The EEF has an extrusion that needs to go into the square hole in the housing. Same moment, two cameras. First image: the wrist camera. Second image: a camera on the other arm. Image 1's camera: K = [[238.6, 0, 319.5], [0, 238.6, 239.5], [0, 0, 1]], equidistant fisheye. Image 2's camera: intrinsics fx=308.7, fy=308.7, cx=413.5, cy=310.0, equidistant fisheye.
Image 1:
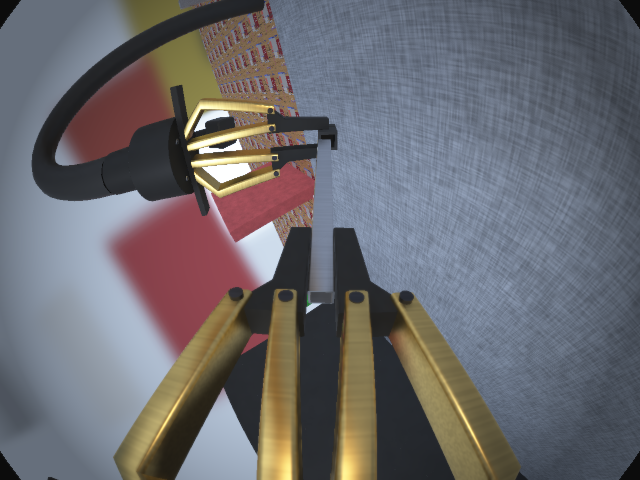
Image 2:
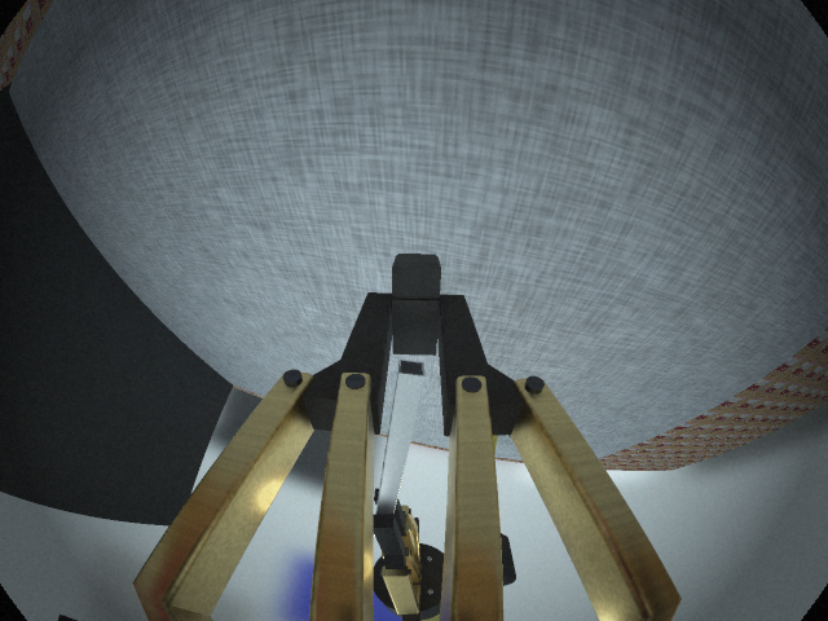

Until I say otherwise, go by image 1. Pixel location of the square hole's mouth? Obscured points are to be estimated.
(328, 141)
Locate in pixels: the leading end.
(324, 145)
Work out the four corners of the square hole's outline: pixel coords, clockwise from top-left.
(321, 134), (334, 134), (334, 147), (321, 147)
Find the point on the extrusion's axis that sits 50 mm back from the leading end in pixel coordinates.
(323, 179)
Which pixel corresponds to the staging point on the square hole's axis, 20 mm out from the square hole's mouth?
(329, 148)
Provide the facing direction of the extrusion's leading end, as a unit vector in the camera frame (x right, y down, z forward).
[0.02, -0.74, 0.67]
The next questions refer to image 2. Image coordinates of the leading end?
(411, 367)
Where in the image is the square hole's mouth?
(414, 344)
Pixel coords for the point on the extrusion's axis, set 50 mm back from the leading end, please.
(395, 455)
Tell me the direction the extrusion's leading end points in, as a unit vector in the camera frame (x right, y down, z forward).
[0.16, -0.92, -0.36]
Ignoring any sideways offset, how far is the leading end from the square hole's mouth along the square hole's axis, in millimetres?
8.1 mm
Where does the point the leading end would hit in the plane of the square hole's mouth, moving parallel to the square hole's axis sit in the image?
(412, 349)
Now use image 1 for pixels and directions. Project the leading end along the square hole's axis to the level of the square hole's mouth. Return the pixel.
(323, 142)
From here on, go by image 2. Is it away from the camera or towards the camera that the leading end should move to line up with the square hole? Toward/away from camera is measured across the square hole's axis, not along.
Away
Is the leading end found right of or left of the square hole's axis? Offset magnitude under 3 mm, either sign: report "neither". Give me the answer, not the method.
neither
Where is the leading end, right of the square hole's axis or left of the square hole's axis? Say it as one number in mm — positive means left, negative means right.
0.9
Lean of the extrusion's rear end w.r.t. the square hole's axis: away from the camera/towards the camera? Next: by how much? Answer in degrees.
Towards, 2°
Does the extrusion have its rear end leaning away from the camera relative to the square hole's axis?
No
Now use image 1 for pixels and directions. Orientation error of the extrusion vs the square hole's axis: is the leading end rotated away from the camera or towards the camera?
Towards
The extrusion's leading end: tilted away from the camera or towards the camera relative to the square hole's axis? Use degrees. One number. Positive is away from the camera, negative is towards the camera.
-7
